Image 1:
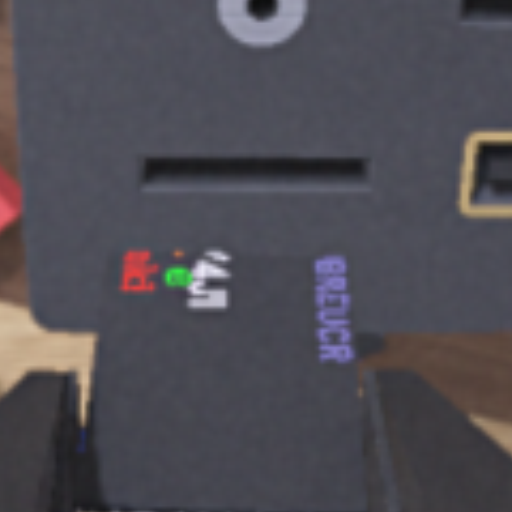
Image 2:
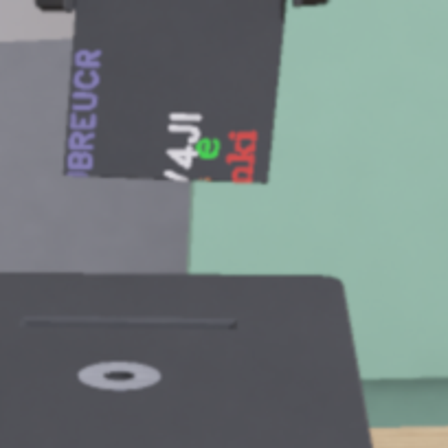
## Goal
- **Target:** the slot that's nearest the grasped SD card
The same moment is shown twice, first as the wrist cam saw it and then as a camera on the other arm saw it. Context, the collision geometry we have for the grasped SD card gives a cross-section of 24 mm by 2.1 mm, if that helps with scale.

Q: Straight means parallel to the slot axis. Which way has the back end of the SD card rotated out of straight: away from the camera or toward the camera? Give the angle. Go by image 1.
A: Away from the camera, 9.1°
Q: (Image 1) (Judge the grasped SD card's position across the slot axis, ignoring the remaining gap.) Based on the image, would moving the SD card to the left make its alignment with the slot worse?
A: Yes
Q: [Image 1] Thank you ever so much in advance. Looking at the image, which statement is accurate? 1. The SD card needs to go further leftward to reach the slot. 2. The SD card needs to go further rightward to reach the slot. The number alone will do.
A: 2
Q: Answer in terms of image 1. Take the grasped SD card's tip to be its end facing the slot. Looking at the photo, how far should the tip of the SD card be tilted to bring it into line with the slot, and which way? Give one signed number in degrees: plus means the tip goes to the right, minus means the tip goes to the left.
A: -3.4°
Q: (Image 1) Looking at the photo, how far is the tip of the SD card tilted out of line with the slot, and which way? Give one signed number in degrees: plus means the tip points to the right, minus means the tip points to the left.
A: 3.4°
